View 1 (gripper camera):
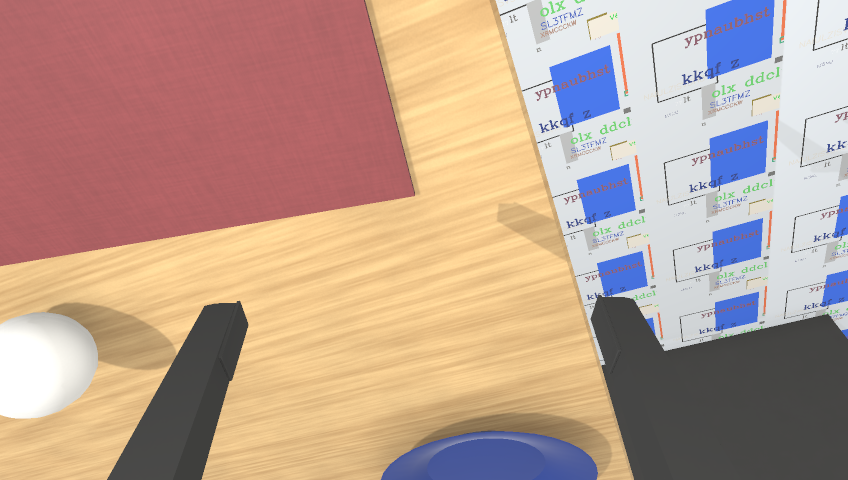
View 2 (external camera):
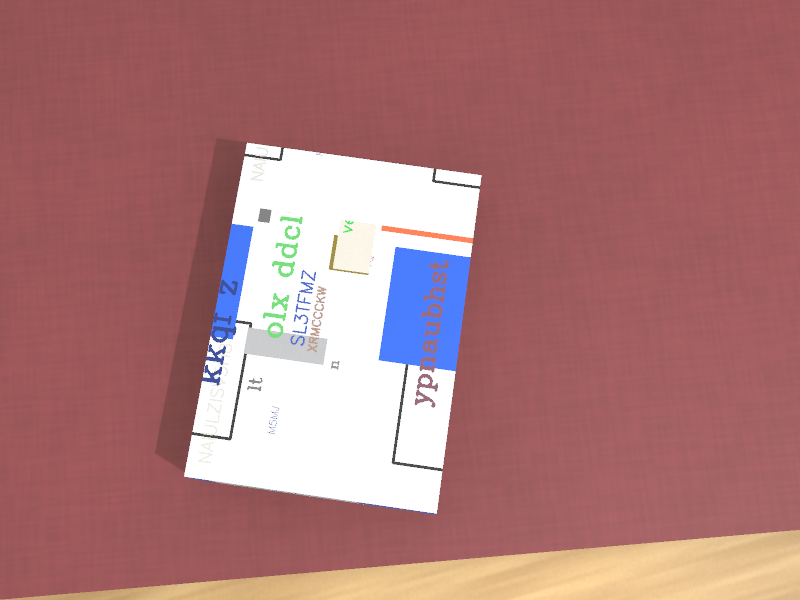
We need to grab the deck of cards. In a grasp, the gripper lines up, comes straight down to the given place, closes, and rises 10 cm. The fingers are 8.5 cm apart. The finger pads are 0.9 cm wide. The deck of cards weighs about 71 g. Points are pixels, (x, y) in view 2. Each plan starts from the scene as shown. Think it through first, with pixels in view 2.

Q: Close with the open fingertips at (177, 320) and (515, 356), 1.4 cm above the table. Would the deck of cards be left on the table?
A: Way in: clear.
The fingers overlap it by 0.4 cm from their tips.
Width at the pads: 6.0 cm
Once gripped, the pads press on it head-on.
Weight: about 71 g
Center of mass: (339, 327), 0.4 cm horizontally from the middle of where it's gripped
The pads can hold that.
Answer: No

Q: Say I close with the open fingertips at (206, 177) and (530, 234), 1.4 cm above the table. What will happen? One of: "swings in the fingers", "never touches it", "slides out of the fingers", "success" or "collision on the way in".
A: Way in: clear.
The fingers overlap it by 0.3 cm from their tips.
Width at the pads: 6.0 cm
Once gripped, the pads press on it head-on.
Weight: about 71 g
Center of mass: (339, 327), 3.2 cm horizontally from the middle of where it's gripped
The pads can hold that.
Answer: success

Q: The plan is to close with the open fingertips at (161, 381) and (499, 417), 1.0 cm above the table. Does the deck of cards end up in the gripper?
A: Way in: clear.
The fingers overlap it by 0.7 cm from their tips.
Width at the pads: 6.0 cm
Once gripped, the pads press on it head-on.
Weight: about 71 g
Center of mass: (339, 327), 1.9 cm horizontally from the middle of where it's gripped
The pads can hold that.
Answer: Yes.

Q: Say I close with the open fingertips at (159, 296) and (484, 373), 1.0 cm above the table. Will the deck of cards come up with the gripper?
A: Way in: clear.
The fingers overlap it by 0.8 cm from their tips.
Width at the pads: 6.1 cm
Once gripped, the pads press on it head-on.
Weight: about 71 g
Center of mass: (339, 327), 0.3 cm horizontally from the middle of where it's gripped
The pads can hold that.
Answer: Yes.

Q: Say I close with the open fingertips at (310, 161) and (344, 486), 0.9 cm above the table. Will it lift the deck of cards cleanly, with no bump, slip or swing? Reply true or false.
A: Way in: a finger hits the deck of cards at (324, 487).
Answer: false

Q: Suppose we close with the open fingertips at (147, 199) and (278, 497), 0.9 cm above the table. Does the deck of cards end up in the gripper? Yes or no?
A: Way in: a finger hits the deck of cards at (291, 492).
Answer: No
